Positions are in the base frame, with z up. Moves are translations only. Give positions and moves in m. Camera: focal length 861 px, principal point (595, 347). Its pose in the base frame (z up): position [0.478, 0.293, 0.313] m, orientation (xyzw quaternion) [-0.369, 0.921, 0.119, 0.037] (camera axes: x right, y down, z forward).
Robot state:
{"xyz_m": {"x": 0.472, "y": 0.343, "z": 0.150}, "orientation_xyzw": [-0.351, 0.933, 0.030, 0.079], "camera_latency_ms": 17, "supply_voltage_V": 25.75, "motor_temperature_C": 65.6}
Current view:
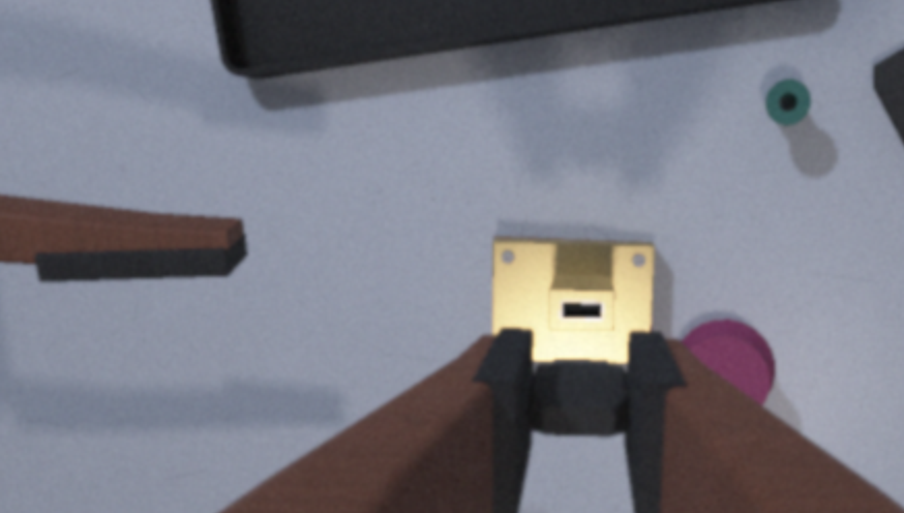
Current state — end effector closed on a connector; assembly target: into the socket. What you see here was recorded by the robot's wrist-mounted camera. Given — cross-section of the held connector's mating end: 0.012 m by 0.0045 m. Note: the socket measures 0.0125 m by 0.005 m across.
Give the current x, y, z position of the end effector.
{"x": 0.472, "y": 0.343, "z": 0.150}
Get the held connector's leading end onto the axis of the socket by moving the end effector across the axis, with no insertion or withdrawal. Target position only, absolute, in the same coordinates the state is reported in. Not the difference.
{"x": 0.472, "y": 0.343, "z": 0.150}
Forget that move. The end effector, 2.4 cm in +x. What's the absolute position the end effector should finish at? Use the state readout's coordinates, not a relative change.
{"x": 0.496, "y": 0.343, "z": 0.150}
